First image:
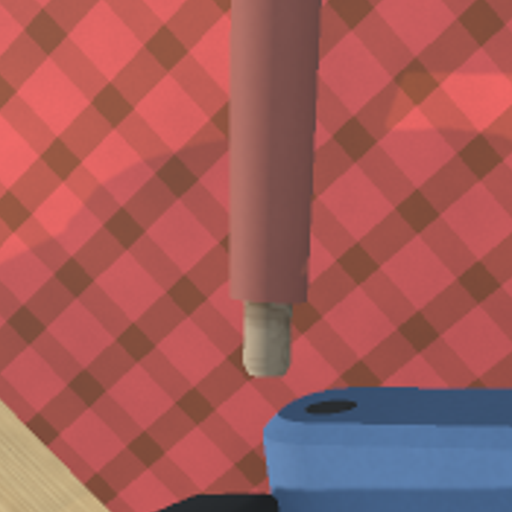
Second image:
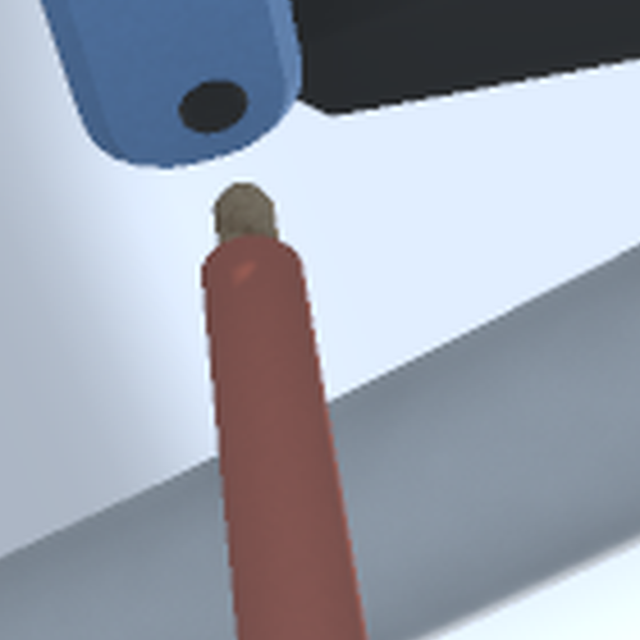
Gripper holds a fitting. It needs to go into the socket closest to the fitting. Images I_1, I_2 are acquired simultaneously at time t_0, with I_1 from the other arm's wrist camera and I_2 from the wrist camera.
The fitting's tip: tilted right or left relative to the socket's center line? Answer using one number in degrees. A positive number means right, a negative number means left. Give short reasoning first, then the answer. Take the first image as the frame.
Tip at [266, 374]
30 mm back along its center line: [275, 37]
If it were straight, that would be at [218, 35]
The difference has a component of 56.0 px right
At about 12.02 px/mm, that's 56.0 / 12.02 = 4.7 mm
Its back end leans asin(4.7 / 30) = 9° that way, so its tip points left
Final answer: -9
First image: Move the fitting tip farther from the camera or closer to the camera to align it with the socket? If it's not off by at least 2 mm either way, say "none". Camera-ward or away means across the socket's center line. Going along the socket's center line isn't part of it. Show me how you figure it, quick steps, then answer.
The first image: tip at [266, 374], socket at [330, 407]
The second image: tip at [242, 200], socket at [213, 107]
Let g be the gap along the axis, d the offset away from the first image's camera, and s the offset to the right in the first image
s ≈ -5.2 mm
In the first image it looks 3.6 mm out along the axis: 0.97 g + 0.26 d = 3.6
In the second image it looks -0.3 mm across the axis (right is positive): -0.92 d - 0.4 s = -0.3
Solving: g = 3.0 mm, d = 2.6 mm
Final answer: closer
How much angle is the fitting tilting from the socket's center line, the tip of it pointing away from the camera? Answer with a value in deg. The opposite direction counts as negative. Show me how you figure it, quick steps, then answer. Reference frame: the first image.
If it were straight, the fitting would be seen about 76° from end-on
It's seen about 82° from end-on
Its back end leans 82 - 76 = 6° farther from the camera, so its tip points closer to the camera
Final answer: -6
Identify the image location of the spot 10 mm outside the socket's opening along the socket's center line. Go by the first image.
[317, 299]
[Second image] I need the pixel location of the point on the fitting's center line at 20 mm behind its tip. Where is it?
[272, 421]
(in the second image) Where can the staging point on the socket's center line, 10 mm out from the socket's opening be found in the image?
[255, 218]
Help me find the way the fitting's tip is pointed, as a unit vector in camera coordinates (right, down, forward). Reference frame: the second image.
[-0.19, -0.84, 0.51]
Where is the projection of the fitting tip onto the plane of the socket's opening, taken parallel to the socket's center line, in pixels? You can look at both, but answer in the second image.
[230, 167]
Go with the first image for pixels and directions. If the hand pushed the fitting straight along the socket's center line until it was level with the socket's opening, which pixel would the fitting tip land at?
[271, 406]
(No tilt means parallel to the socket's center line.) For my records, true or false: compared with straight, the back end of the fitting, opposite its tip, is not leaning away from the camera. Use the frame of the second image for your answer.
True
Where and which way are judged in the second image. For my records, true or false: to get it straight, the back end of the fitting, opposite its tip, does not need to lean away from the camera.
False
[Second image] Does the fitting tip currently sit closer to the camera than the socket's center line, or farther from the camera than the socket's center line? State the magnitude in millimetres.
5.9 mm farther
